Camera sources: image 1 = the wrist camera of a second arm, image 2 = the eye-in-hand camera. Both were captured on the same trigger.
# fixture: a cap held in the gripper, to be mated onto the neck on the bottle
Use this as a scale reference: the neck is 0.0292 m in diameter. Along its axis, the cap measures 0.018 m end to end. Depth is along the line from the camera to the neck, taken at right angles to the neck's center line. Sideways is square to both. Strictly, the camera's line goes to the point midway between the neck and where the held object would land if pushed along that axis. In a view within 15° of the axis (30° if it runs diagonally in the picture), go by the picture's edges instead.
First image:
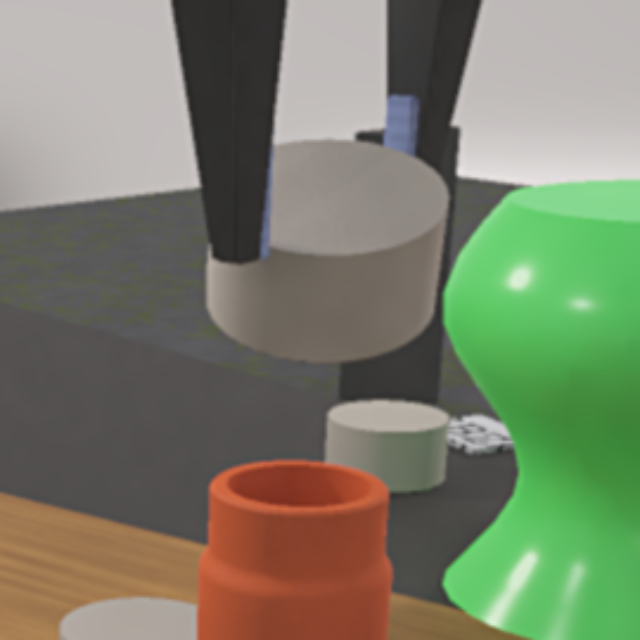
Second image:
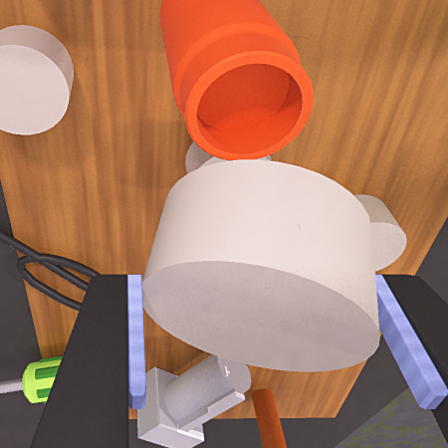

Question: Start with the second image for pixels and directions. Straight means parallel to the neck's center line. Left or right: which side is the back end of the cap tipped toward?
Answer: Left

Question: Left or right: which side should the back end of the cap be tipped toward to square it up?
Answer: Right

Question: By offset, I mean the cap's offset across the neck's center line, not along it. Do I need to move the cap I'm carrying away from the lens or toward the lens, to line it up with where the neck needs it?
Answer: I need to move it toward the lens.

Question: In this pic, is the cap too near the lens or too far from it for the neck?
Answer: Too far

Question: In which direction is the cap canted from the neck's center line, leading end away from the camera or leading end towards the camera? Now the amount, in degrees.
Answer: Towards, 4°
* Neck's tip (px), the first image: [298, 485]
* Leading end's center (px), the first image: [319, 300]
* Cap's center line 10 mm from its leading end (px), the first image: [324, 243]
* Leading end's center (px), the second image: [260, 225]
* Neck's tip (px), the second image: [248, 111]
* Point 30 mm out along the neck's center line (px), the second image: [287, 198]
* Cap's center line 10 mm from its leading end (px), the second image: [254, 275]
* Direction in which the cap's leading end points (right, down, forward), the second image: [0.28, -0.72, 0.63]
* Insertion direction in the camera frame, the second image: [0.00, -0.59, 0.81]
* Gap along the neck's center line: 32 mm
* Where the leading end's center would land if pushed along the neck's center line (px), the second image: [227, 129]
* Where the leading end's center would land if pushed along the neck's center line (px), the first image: [308, 496]

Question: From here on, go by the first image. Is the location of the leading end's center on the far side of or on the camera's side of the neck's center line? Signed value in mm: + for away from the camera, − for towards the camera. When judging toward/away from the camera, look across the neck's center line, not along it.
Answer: -6
